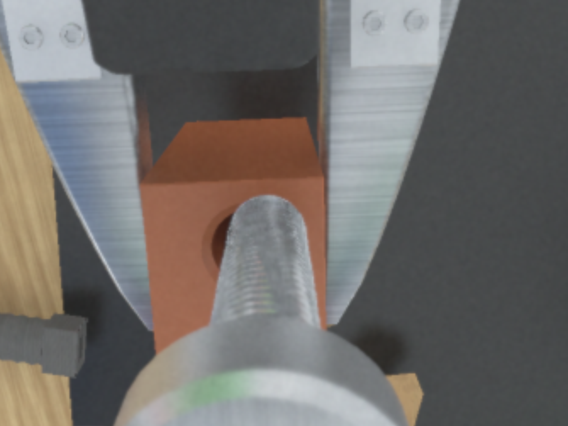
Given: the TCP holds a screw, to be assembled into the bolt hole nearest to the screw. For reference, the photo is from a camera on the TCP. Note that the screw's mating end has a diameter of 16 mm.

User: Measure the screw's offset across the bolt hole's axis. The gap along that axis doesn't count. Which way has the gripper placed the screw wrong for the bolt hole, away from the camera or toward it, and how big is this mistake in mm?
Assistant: Toward the camera, 5.1 mm.
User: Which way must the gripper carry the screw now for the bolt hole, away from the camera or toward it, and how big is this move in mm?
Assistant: Away from the camera, 5.1 mm.
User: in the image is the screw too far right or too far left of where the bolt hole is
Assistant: too far right
